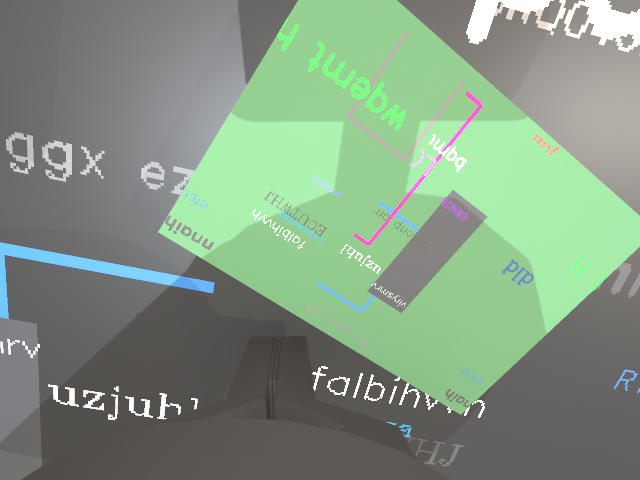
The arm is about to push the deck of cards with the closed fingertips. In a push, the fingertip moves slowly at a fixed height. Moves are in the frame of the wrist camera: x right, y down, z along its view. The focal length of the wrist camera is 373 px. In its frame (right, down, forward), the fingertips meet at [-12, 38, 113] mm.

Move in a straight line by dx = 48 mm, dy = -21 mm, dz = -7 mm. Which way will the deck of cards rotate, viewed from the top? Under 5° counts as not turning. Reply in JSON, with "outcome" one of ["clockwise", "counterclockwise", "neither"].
{"outcome": "counterclockwise"}

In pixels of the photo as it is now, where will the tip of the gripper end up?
[445, 300]

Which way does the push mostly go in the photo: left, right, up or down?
right

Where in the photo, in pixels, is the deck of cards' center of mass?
[401, 219]

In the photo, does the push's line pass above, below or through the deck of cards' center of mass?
Below it
